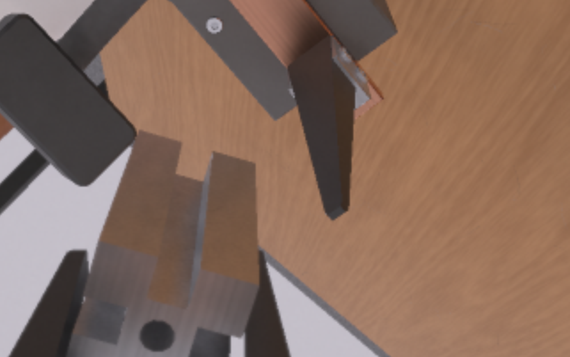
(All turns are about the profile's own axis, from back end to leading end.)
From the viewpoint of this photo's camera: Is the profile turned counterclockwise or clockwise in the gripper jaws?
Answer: clockwise

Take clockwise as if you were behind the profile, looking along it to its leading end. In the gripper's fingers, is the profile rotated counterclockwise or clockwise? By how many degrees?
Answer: 17° clockwise

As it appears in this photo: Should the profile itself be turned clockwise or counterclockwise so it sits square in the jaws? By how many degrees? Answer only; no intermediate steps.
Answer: 17° counterclockwise

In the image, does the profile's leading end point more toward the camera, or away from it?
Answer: away

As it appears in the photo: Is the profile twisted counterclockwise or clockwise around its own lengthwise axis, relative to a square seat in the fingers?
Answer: clockwise
